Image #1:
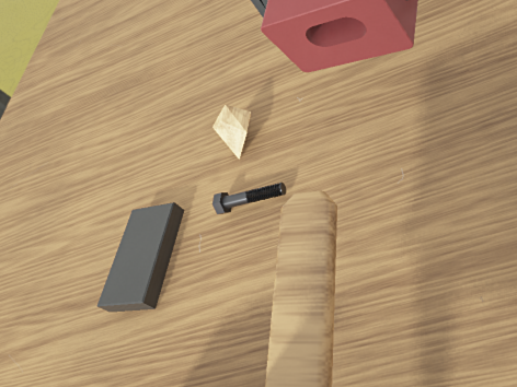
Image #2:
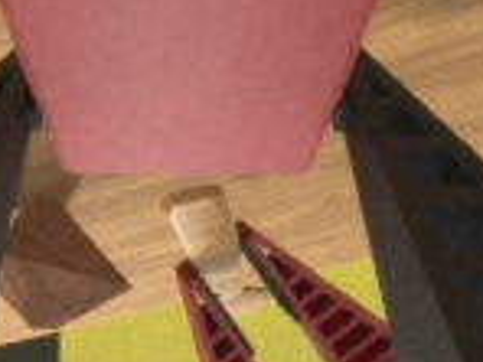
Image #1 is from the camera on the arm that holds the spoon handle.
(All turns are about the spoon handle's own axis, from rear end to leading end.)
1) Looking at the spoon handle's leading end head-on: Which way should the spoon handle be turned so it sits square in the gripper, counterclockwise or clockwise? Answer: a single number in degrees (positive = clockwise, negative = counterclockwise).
-23
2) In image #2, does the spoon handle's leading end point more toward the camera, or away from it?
toward
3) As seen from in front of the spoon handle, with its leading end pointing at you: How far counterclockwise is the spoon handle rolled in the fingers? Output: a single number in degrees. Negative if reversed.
-23
